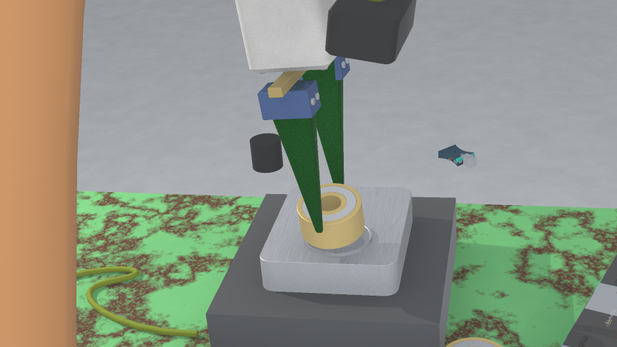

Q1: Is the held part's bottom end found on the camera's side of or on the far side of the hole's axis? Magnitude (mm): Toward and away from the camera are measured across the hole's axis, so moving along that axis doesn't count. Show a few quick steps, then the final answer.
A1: Leading end at (333, 227), hole at (337, 235)
Gap along the axis ≈ 13.6 mm
Pushed straight in, it lands at (334, 245)
Its miss has a component of 9.6 px towards the camera
Scale that way ≈ 0.76 px/mm
Offset = 9.6 / 0.76 = 12.6 mm
So: camera's side, 12.6 mm
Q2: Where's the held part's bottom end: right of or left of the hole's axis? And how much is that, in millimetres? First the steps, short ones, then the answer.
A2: Leading end at (333, 227), hole at (337, 235)
Gap along the axis ≈ 13.6 mm
Pushed straight in, it lands at (334, 245)
Its miss has a component of 4.2 px left
Scale that way ≈ 1.52 px/mm
Offset = 4.2 / 1.52 = 2.8 mm
So: left, 2.8 mm
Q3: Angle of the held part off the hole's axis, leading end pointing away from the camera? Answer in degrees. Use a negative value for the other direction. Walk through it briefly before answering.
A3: If it were straight, the held part would be seen about 61° from end-on
It's seen about 50° from end-on
Its top leans 61 - 50 = 11° towards the camera, so its leading end points away from the camera
So: 11
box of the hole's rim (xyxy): [306, 220, 369, 252]
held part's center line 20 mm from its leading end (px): (329, 203)
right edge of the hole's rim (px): (369, 233)
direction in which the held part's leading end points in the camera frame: [0.14, 0.79, 0.60]
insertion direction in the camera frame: [0.08, 0.90, 0.44]
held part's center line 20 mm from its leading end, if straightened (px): (330, 200)
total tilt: 12 degrees
